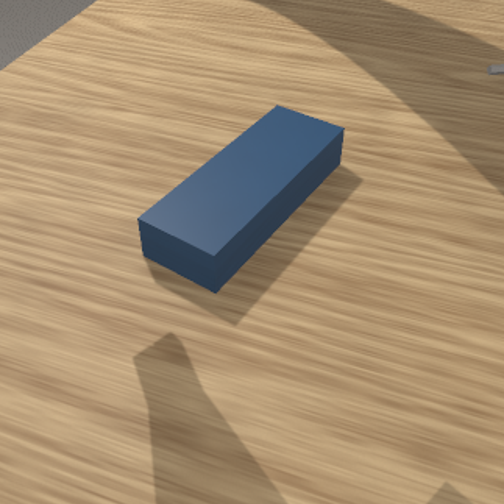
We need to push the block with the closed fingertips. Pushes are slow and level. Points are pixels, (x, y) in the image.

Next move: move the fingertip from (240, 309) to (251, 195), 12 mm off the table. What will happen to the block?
It slides, and turns clockwise by about 15° (seen from above).
